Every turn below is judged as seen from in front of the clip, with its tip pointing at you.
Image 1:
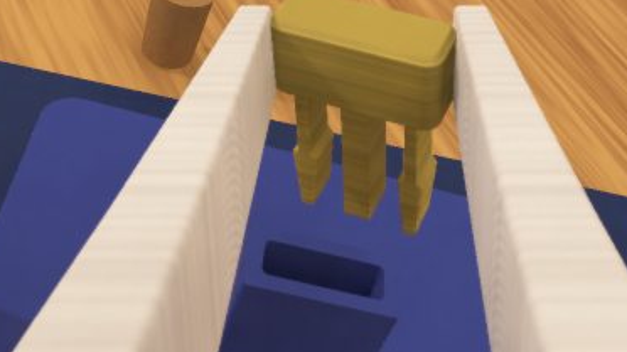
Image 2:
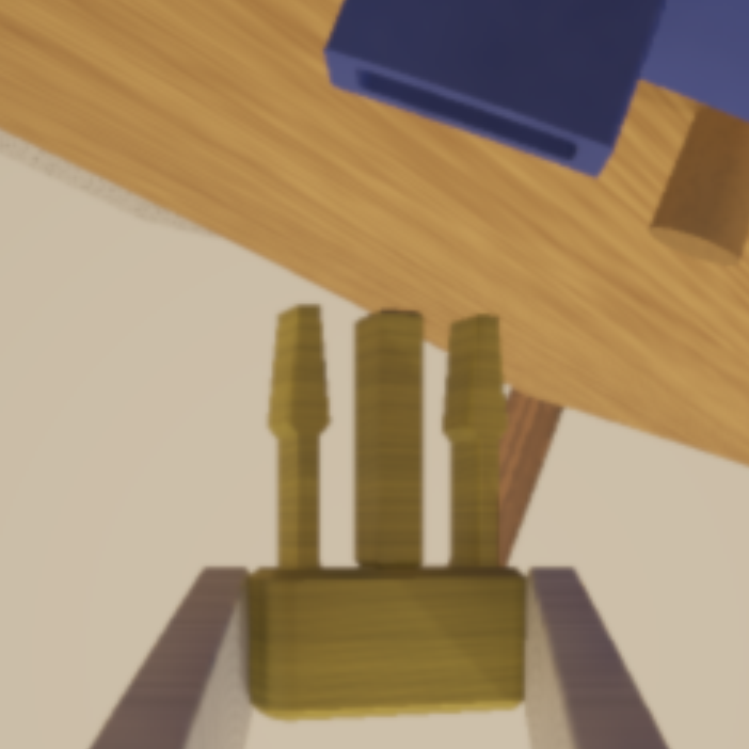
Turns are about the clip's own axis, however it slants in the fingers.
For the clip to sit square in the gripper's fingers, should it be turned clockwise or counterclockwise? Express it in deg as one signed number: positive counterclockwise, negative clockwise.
-22

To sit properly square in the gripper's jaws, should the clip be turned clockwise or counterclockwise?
clockwise
